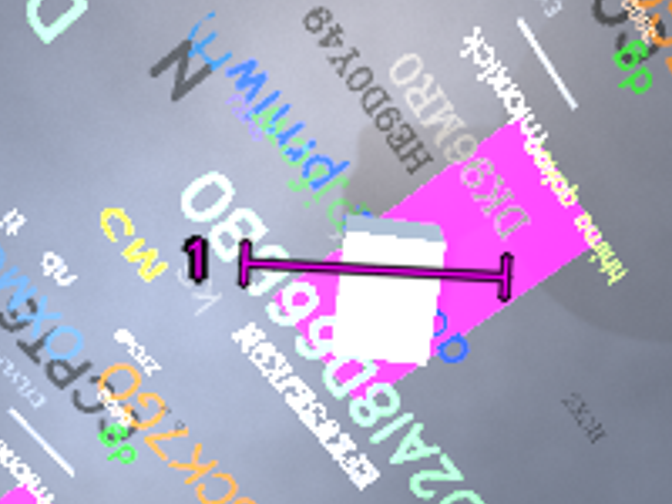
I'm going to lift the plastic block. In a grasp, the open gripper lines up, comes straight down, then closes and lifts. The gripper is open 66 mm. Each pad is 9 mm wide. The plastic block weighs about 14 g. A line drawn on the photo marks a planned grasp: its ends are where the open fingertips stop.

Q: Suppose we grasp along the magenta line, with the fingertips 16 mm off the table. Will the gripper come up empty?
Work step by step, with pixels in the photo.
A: Open fingertips: (244, 263) and (505, 277)
Way in: clear.
The fingers overlap it by 4 mm from their tips.
Width at the pads: 24 mm
Once gripped, the pads press on it head-on.
Weight: about 14 g
Center of mass: (386, 288), 6 mm horizontally from the middle of where it's gripped
The pads can hold that.
Answer: No.
